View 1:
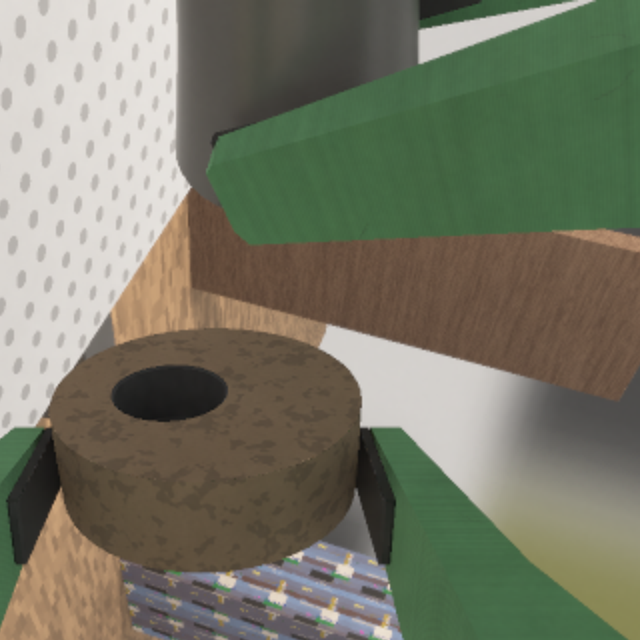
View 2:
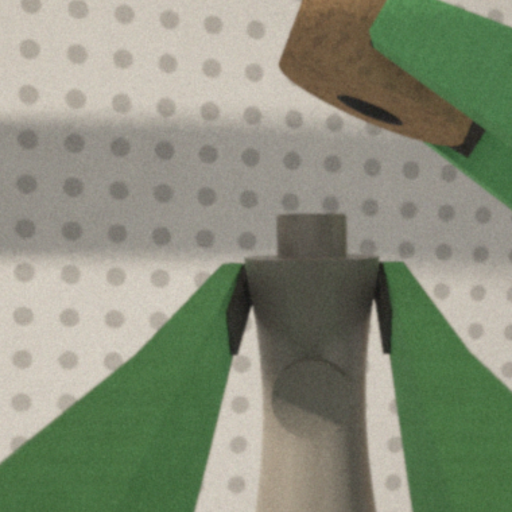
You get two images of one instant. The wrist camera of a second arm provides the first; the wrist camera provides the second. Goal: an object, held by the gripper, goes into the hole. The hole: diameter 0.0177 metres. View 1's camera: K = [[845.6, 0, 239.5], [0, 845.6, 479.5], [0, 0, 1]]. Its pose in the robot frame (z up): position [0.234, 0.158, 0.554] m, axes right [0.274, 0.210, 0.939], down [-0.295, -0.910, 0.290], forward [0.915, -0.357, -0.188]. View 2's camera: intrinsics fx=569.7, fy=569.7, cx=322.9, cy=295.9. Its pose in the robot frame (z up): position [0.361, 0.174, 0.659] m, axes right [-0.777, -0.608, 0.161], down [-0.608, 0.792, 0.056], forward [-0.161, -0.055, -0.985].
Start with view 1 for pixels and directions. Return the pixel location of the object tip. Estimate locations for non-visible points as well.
(298, 200)
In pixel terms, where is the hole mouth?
(169, 391)
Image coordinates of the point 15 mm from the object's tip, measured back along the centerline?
(297, 100)
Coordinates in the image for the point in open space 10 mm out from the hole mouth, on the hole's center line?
(165, 333)
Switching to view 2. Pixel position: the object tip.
(311, 214)
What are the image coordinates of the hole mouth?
(369, 110)
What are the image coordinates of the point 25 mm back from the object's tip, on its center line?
(313, 321)
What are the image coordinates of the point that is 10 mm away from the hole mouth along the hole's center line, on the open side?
(354, 147)
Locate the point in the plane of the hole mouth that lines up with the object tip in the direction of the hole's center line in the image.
(361, 89)
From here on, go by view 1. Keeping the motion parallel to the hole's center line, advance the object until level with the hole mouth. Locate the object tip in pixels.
(294, 391)
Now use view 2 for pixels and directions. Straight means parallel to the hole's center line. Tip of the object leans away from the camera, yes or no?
Yes
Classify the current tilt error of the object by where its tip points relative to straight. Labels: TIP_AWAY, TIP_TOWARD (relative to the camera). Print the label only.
TIP_AWAY
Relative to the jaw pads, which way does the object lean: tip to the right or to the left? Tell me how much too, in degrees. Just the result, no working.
0.0°
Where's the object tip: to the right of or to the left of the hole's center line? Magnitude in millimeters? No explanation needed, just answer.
Left, 3.7 mm
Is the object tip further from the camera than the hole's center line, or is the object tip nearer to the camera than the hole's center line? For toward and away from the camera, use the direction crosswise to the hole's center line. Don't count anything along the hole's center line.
Nearer
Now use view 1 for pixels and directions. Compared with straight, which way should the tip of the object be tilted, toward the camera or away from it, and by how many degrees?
Toward the camera, 22.8°
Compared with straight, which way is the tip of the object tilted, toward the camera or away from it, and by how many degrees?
Away from the camera, 22.8°
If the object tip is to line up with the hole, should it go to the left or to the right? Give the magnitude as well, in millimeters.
Left, 19.6 mm
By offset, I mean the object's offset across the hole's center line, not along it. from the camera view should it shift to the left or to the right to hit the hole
to the left
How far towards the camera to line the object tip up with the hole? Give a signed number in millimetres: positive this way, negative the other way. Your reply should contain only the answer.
-1.0
